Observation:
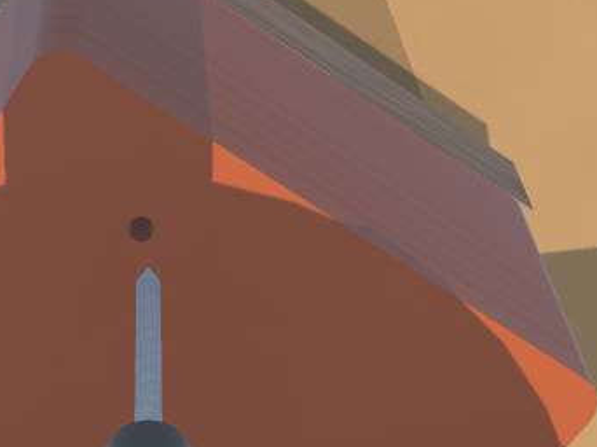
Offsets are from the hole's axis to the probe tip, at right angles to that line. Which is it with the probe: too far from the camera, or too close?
Too far from the camera, 2 mm.
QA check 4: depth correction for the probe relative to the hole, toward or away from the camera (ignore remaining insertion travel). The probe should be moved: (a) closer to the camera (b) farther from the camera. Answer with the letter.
a
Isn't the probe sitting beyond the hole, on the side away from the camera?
Yes
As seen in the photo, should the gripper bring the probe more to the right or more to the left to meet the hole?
It should bring it more to the left.
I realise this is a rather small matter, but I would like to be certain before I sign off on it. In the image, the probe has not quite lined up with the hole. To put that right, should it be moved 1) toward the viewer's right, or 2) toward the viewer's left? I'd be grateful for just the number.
2
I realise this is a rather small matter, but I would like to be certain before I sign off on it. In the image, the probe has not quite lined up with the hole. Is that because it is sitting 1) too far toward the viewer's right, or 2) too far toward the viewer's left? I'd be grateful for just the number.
1
